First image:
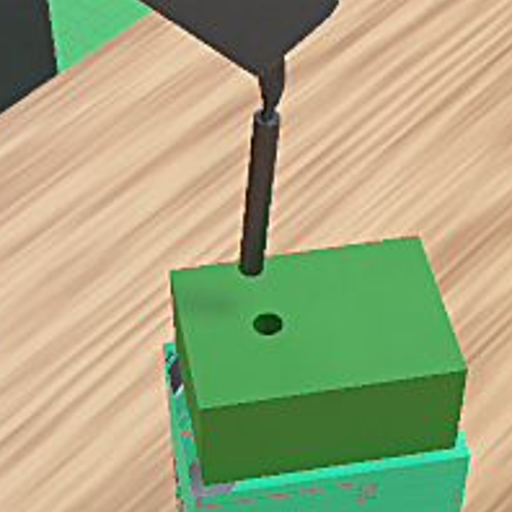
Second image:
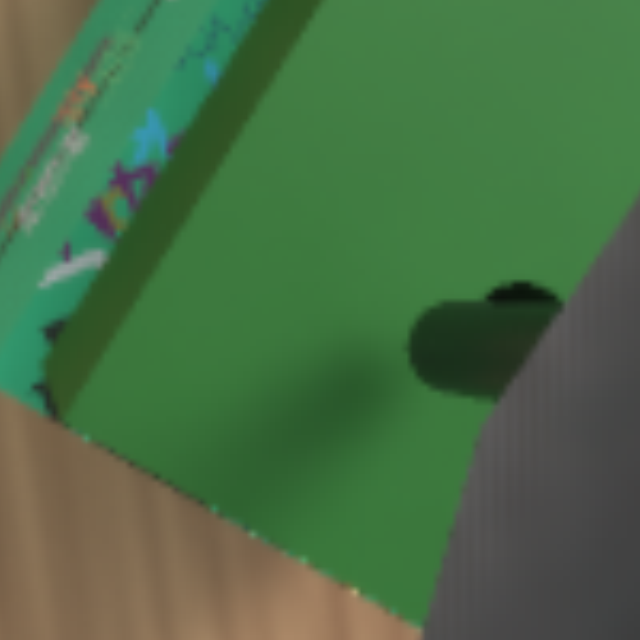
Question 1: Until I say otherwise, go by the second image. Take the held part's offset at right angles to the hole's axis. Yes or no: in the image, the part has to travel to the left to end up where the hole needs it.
No
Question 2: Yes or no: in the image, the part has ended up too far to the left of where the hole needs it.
Yes
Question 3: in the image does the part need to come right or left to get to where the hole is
right
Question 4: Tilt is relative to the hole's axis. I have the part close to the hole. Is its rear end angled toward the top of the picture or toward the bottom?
Top
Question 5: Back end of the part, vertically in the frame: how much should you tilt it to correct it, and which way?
6°, down
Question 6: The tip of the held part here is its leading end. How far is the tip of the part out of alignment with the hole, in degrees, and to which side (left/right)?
2 degrees, left
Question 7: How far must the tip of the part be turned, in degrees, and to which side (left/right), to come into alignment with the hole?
2 degrees, right
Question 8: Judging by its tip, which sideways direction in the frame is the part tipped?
Left
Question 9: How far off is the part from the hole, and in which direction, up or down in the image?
0.7 mm up
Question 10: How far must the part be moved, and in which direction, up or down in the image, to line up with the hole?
0.7 mm down
